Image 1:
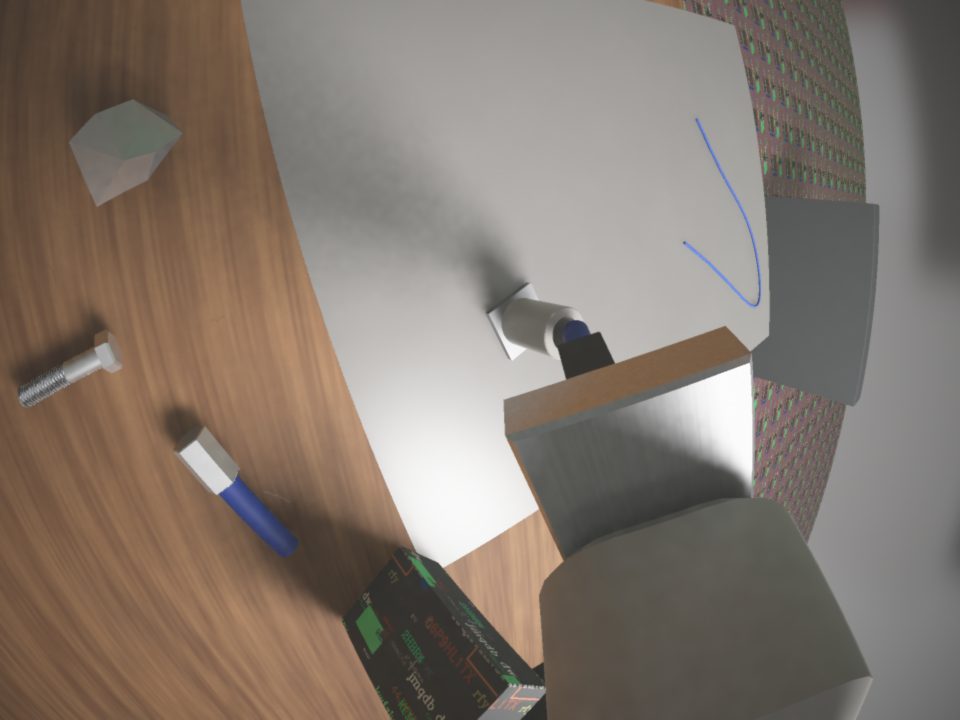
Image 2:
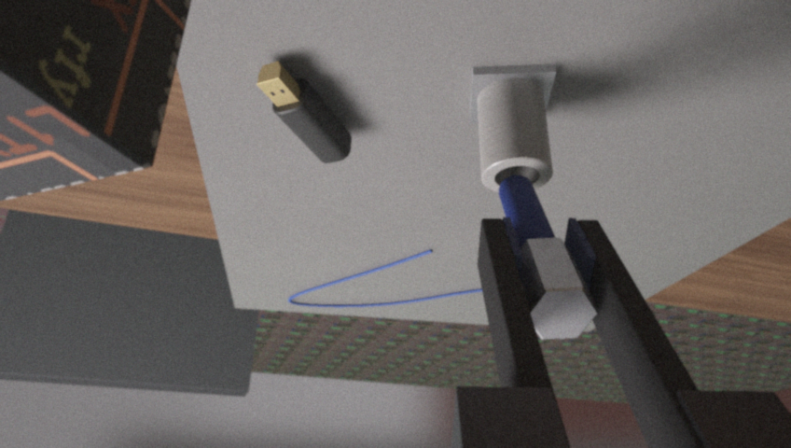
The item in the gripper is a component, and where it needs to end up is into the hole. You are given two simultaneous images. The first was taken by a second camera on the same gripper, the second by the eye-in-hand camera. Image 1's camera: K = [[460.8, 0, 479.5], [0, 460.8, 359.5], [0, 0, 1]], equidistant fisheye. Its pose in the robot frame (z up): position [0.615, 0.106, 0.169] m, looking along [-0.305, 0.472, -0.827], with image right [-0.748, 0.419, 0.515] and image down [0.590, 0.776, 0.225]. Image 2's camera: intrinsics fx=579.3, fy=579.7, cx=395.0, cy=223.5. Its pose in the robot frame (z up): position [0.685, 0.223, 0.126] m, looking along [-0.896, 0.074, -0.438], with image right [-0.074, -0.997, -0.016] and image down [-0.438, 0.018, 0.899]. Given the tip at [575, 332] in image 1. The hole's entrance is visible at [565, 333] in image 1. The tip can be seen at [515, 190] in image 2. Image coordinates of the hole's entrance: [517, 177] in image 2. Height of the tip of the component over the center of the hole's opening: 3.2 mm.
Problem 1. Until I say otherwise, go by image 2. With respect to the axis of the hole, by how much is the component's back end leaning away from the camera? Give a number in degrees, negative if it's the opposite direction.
-34
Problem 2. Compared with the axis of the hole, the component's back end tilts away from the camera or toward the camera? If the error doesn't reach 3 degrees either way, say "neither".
toward
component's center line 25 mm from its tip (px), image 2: [530, 230]
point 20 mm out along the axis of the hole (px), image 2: [522, 235]
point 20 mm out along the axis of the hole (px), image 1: [601, 343]
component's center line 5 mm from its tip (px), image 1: [577, 337]
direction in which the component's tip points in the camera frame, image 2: [0.02, -0.49, 0.87]
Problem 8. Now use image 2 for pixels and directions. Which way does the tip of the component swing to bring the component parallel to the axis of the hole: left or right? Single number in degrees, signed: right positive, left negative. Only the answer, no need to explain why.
7
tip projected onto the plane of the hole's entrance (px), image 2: [515, 181]
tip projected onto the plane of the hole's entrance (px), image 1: [570, 330]
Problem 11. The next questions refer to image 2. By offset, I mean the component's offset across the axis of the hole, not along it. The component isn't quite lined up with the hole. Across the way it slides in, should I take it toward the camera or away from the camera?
toward
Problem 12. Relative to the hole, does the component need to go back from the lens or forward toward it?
Forward toward the lens, 2 mm.
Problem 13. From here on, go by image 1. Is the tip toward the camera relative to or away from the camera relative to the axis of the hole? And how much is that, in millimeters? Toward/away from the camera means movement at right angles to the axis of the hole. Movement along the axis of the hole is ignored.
away, 2 mm
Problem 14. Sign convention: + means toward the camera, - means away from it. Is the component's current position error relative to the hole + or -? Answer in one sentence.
The error is -.
